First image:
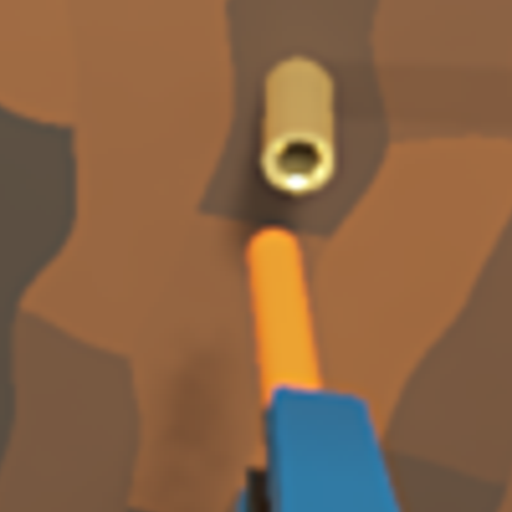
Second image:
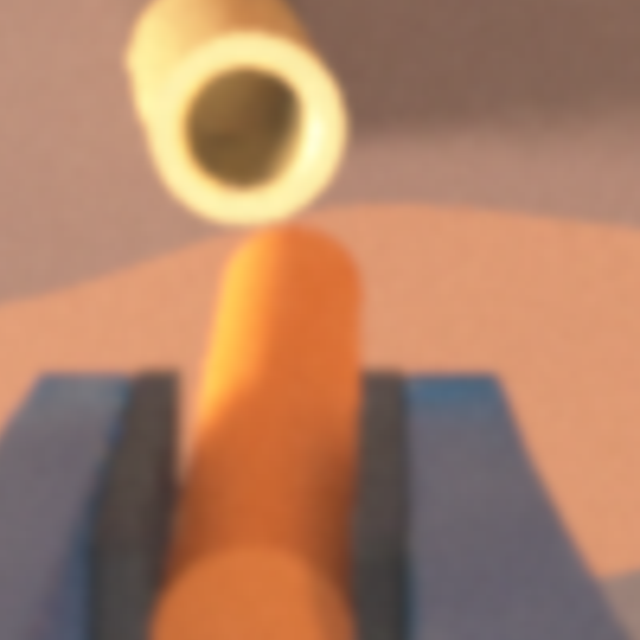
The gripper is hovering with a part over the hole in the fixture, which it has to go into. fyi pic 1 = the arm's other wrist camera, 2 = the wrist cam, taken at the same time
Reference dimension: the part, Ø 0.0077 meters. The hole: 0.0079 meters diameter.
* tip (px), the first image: (273, 252)
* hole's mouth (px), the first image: (299, 162)
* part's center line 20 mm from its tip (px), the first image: (282, 324)
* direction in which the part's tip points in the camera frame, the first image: [0.00, -0.57, 0.82]
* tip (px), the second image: (293, 293)
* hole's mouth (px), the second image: (247, 129)
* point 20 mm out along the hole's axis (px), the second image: (273, 195)
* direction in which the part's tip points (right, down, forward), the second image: [0.00, -0.14, 0.99]
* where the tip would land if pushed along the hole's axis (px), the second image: (256, 196)
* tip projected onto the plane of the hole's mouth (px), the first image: (273, 160)
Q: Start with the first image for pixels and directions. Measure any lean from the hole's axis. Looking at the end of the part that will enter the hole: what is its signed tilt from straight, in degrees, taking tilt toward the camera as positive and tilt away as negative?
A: -5.3°
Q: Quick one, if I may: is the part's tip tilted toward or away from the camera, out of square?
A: Away
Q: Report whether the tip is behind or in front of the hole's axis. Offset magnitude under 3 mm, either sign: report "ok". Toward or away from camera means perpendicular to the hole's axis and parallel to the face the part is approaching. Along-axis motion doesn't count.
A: ok
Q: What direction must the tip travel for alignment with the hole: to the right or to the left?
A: right
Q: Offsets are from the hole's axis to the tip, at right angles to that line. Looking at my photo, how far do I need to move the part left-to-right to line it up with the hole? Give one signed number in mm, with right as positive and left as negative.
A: +4.2 mm
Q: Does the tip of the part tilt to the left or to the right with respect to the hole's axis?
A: left
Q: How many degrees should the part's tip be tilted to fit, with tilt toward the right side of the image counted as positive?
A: 4.1°
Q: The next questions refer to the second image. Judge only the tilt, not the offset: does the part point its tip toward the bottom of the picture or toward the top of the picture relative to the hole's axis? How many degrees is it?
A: 2.7 degrees down
